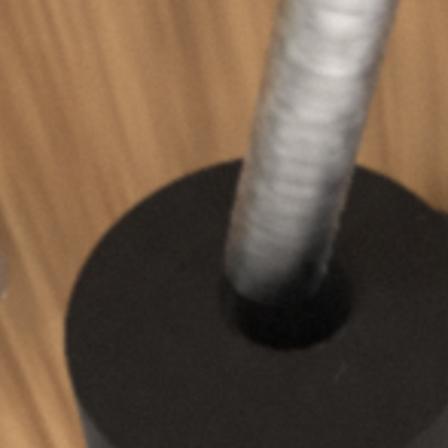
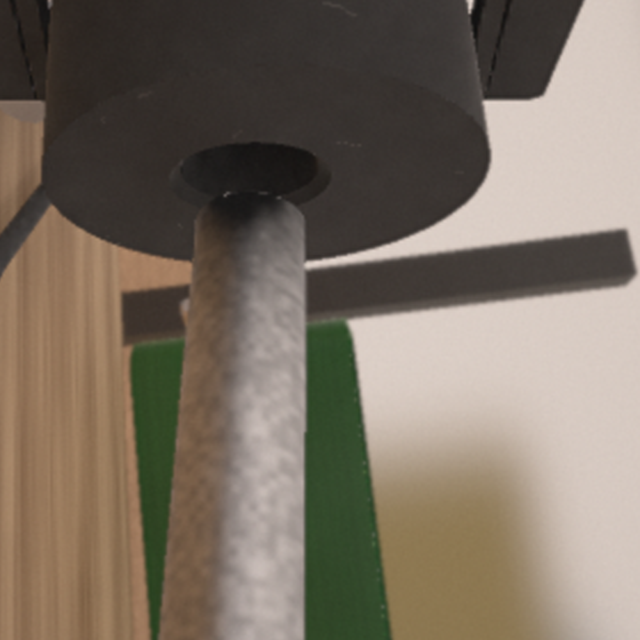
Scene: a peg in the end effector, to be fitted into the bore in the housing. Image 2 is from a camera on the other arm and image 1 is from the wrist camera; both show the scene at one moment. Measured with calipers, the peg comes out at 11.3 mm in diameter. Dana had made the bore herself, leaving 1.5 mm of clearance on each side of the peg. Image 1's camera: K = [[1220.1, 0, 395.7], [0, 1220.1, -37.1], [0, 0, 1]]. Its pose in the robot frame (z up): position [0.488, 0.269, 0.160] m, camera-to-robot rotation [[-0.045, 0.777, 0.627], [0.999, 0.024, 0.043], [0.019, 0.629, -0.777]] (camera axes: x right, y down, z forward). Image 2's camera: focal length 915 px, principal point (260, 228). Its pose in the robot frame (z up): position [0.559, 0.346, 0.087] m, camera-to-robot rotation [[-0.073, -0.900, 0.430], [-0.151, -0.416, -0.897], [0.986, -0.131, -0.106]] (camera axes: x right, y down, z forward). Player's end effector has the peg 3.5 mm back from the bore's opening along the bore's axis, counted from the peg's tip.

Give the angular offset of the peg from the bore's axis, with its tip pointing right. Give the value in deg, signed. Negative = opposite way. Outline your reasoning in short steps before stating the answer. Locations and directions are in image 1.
Tip at (273, 268)
30 mm back along its center line: (323, 63)
If it were straight, that would be at (256, 66)
The difference has a component of 66.9 px right
At about 10.32 px/mm, that's 66.9 / 10.32 = 6.5 mm
Its back end leans asin(6.5 / 30) = 13° that way, so its tip points left
Answer: -13
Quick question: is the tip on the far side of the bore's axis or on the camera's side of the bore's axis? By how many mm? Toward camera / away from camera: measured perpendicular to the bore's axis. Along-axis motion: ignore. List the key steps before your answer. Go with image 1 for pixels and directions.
Image 1: tip at (273, 268), bore at (291, 291)
Image 2: tip at (250, 219), bore at (250, 180)
Let g be the gap along the axis, d the offset away from image 1's camera, and s the offset to the right in image 1
s ≈ -1.9 mm
In image 1 it looks 2.6 mm out along the axis: 0.62 g + 0.78 d + 0.01 s = 2.6
In image 2 it looks 4.0 mm out along the axis: 0.9 g + 0.11 d - 0.42 s = 4.0
Solving: g = 3.5 mm, d = 0.6 mm
Answer: 0.6 mm to the far side
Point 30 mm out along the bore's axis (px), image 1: (278, 95)
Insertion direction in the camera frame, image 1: [-0.01, 0.80, 0.60]
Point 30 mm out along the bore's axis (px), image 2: (262, 481)
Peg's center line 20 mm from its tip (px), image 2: (242, 399)
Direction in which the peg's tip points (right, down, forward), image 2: [0.03, -0.82, 0.57]
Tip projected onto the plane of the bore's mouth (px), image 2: (249, 189)
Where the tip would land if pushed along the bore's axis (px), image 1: (274, 288)
